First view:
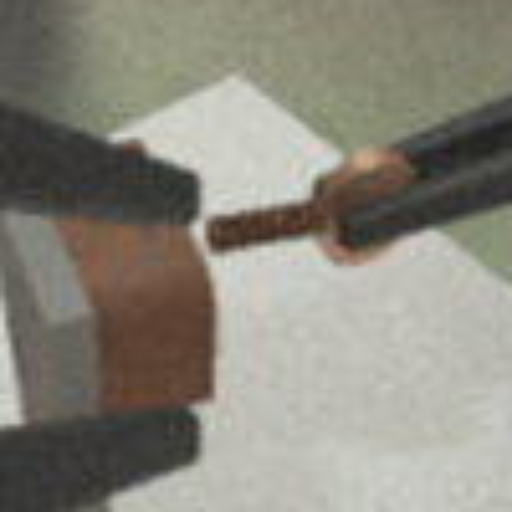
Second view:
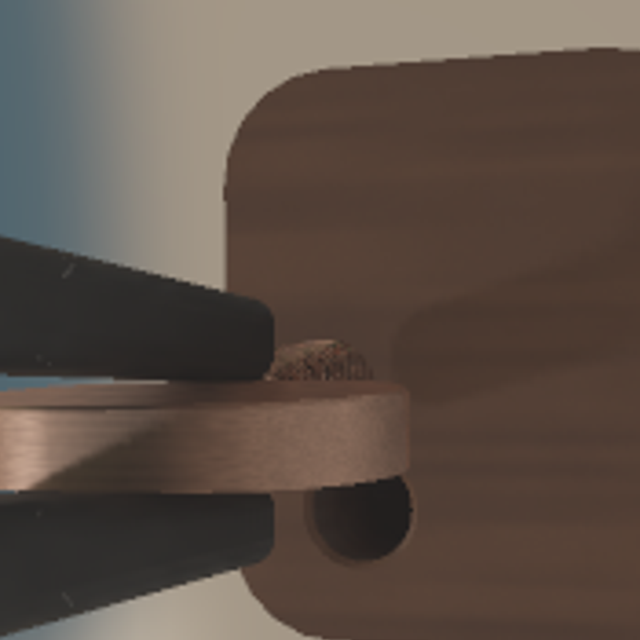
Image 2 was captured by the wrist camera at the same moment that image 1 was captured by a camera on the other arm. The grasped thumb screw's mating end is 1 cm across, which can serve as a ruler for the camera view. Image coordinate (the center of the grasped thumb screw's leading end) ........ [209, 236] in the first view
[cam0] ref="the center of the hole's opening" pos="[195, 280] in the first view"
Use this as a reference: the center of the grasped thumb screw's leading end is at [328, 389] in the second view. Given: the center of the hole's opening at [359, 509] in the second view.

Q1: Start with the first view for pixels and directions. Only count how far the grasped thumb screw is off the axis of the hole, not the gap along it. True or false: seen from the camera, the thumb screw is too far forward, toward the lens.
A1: False
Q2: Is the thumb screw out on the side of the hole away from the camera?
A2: Yes
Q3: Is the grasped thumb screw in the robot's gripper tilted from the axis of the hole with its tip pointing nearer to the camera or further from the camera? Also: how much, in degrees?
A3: nearer, 1 degree
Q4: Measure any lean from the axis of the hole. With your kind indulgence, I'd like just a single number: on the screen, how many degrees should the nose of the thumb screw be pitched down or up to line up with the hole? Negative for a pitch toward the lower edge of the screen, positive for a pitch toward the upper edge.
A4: -5°
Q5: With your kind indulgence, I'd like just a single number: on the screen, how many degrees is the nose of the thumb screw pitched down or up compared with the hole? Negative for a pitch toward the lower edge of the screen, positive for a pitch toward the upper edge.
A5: +5°
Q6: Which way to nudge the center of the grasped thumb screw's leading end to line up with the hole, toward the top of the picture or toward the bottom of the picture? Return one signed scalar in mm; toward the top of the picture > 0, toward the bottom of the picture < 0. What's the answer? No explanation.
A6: -9.3
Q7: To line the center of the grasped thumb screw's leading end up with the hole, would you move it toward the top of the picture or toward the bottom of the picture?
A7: down
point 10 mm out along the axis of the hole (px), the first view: [234, 269]
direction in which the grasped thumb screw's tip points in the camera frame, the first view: [-0.95, 0.18, -0.27]
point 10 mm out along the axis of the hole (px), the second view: [326, 519]
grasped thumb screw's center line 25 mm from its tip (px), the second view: [248, 412]
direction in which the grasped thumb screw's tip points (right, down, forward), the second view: [0.30, -0.09, 0.95]
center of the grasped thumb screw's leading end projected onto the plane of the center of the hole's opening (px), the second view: [356, 386]
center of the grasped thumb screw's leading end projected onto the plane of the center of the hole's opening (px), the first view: [176, 245]
